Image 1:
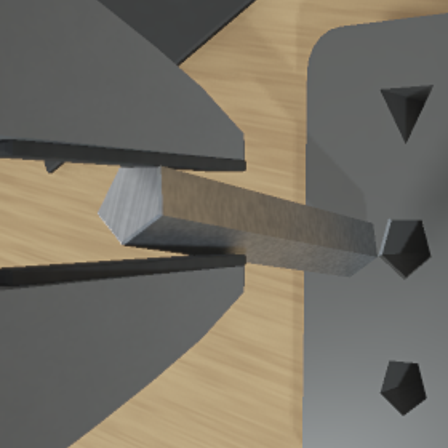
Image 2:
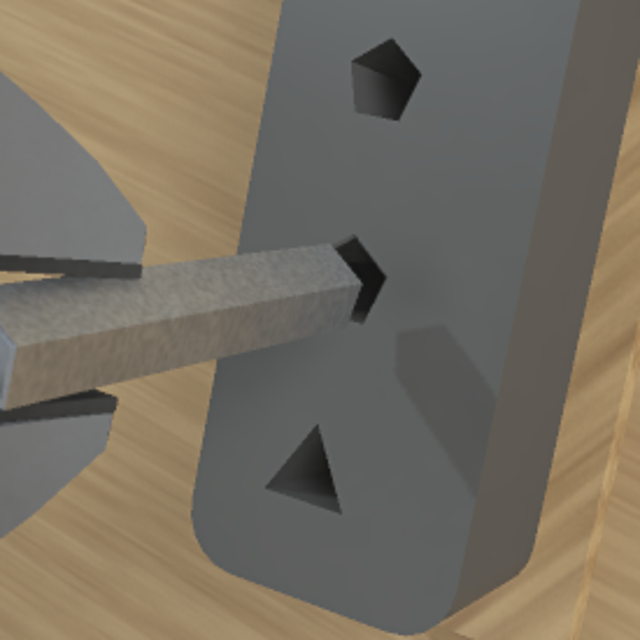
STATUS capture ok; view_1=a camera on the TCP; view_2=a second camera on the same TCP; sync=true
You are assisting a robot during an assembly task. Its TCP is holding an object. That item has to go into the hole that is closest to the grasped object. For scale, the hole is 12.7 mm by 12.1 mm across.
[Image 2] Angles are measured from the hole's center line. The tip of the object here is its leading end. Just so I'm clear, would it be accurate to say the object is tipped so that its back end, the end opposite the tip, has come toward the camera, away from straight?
No

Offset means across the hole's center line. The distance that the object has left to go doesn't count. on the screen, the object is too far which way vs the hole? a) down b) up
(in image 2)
a

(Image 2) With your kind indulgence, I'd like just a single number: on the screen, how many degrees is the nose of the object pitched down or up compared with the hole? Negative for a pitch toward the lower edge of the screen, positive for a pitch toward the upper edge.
+9.7°

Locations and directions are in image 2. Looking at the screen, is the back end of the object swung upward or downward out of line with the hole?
downward

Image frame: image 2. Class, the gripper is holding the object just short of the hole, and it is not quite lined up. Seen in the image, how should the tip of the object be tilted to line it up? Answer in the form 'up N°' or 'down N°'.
down 9.7°

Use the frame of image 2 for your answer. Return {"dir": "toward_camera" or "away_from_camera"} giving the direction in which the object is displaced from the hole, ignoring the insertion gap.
{"dir": "toward_camera"}
